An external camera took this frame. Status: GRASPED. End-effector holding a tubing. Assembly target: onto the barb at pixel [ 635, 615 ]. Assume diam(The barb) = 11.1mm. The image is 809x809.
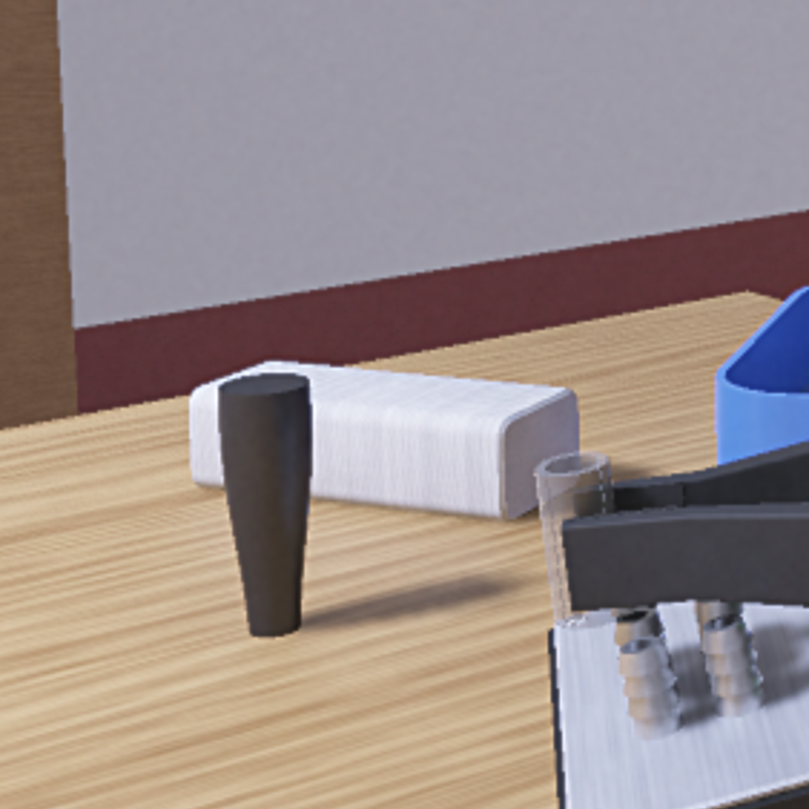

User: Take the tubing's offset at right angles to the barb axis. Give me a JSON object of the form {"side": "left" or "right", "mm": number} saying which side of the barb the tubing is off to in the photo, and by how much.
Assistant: {"side": "left", "mm": 9.0}
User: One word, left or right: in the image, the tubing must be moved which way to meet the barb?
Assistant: right
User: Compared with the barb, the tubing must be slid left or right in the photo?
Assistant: Right
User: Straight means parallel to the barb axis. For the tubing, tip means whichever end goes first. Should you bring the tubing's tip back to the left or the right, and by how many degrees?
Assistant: The right, 5°
